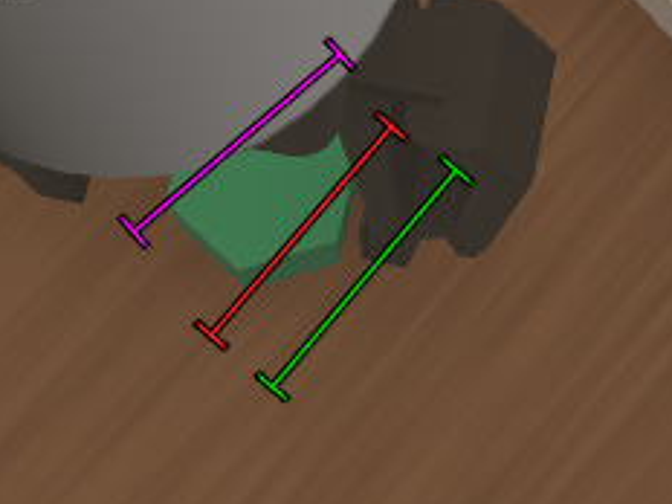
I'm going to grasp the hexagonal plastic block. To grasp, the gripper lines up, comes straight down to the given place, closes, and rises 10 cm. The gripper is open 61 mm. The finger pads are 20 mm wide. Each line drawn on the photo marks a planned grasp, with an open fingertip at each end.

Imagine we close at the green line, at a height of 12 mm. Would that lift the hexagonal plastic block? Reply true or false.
false
